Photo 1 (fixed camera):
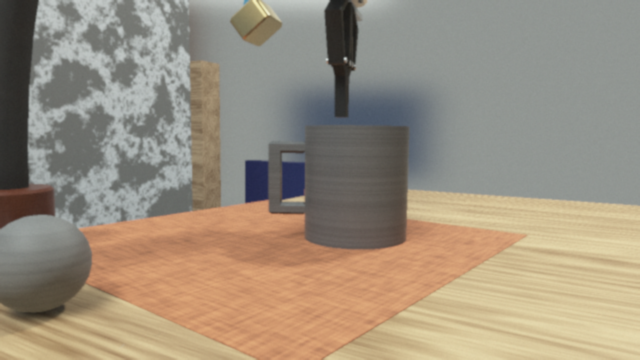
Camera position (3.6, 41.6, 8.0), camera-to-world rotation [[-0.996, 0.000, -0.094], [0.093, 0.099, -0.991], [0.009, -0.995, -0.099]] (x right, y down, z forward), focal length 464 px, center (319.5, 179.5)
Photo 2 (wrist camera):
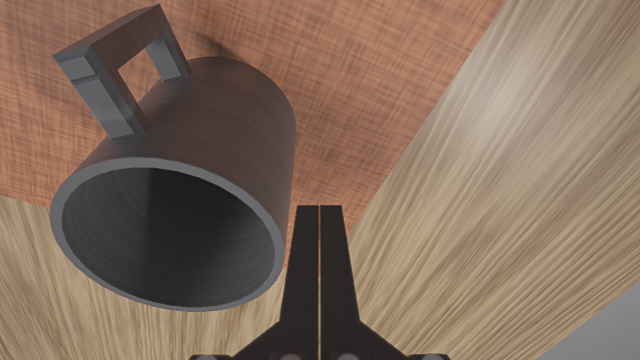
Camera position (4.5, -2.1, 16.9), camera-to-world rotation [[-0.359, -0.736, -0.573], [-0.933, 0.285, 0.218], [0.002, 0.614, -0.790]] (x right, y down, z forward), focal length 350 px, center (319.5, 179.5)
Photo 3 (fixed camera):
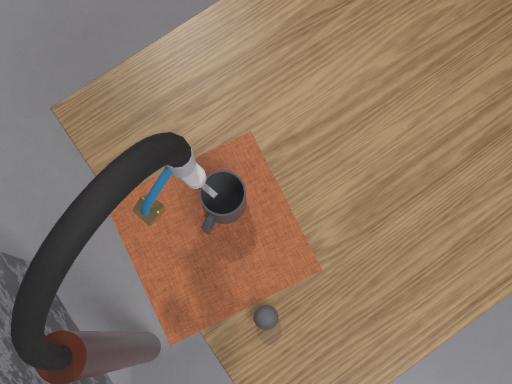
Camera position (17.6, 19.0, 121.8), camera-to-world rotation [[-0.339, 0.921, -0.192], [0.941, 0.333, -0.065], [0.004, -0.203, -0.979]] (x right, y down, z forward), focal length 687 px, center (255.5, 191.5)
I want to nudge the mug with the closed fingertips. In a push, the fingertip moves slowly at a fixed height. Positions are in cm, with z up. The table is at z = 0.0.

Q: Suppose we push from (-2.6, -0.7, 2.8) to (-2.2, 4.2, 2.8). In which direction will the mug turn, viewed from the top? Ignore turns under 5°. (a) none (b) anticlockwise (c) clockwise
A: a
